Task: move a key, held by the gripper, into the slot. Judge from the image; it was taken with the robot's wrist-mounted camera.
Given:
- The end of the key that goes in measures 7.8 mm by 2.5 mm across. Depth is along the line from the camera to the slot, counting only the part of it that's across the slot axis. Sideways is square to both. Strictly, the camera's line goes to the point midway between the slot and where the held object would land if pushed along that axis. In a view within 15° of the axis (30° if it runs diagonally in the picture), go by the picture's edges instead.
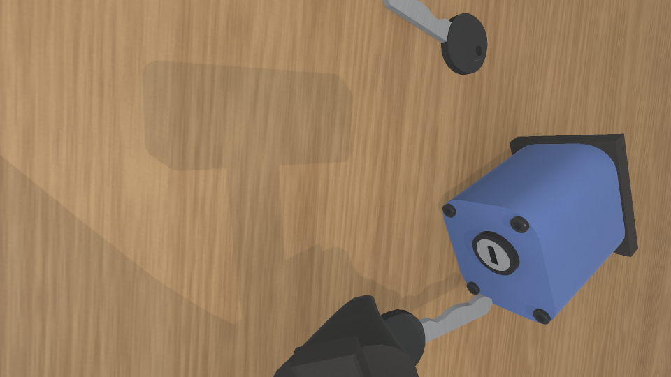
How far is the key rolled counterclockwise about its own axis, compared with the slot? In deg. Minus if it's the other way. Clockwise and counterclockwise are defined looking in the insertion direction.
2
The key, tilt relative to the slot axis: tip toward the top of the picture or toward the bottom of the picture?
Down
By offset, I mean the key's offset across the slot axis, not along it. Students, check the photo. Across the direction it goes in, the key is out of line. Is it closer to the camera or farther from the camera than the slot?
Farther
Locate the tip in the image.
(489,300)
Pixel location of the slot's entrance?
(492,255)
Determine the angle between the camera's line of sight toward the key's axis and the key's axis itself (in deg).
54
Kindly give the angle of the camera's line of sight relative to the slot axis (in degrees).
54
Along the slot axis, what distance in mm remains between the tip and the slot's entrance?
6 mm
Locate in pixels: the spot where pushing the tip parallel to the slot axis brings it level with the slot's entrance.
(499,290)
